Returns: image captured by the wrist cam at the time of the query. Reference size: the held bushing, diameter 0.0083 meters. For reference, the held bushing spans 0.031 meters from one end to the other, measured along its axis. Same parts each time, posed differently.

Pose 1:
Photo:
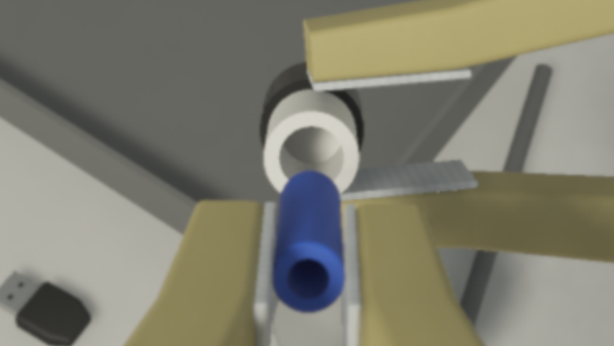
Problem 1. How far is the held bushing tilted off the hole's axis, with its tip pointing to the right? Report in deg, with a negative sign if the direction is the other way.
0
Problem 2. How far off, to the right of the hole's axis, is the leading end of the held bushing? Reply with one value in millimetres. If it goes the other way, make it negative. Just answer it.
0
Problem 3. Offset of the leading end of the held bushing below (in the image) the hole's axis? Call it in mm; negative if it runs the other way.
0
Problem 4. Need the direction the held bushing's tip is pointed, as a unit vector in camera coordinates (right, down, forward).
[-0.02, -0.11, 0.99]

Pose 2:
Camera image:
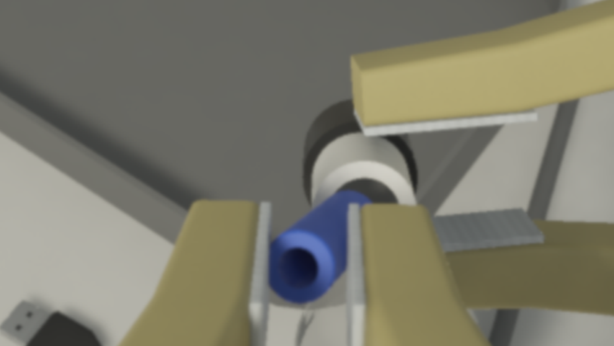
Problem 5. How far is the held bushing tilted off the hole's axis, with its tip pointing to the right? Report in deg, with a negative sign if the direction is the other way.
11
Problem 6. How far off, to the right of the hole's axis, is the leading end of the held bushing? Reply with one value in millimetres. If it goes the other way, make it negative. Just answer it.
-2
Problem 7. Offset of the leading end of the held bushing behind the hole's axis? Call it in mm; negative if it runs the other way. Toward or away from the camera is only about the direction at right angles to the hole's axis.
0
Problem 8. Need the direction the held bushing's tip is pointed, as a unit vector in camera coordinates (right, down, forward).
[0.18, 0.02, 0.98]

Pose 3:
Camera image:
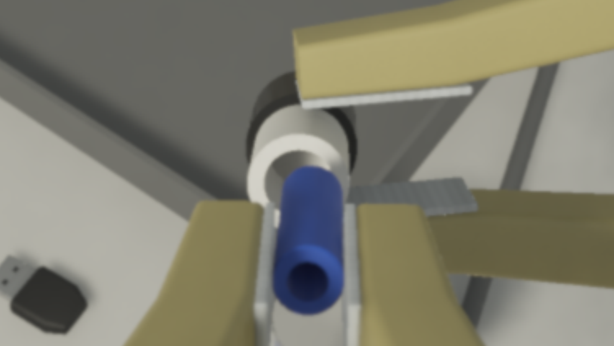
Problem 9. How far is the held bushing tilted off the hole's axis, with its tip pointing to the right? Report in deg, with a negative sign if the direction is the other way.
0
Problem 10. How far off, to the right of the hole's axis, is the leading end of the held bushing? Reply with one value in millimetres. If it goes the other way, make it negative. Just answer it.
2
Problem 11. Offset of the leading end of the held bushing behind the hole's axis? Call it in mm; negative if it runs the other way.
-1
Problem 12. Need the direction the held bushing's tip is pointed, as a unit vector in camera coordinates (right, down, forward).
[-0.01, -0.15, 0.99]

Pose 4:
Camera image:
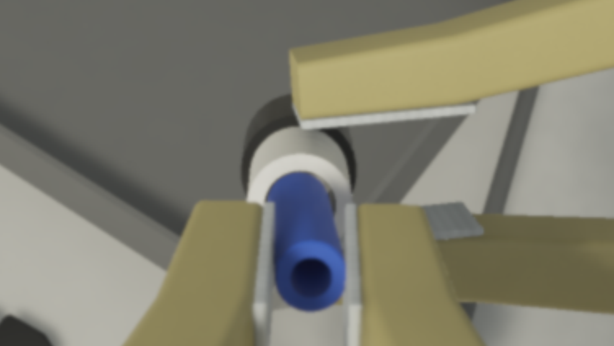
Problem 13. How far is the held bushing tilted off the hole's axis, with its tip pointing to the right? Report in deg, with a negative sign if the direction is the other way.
-2
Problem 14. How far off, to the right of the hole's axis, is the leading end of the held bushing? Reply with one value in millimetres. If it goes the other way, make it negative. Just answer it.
0
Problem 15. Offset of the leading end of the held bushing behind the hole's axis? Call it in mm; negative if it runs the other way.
-1
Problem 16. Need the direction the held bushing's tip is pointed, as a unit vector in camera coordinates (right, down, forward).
[-0.08, -0.10, 0.99]

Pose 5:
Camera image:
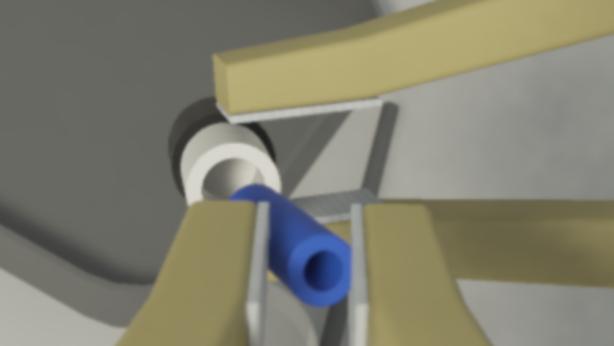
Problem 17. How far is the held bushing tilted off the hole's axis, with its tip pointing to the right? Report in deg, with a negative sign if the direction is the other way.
-8
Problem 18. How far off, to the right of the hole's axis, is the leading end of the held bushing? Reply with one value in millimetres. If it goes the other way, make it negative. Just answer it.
1
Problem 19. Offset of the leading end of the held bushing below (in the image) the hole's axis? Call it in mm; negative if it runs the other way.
-3
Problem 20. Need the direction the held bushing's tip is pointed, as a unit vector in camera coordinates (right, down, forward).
[-0.31, -0.03, 0.95]
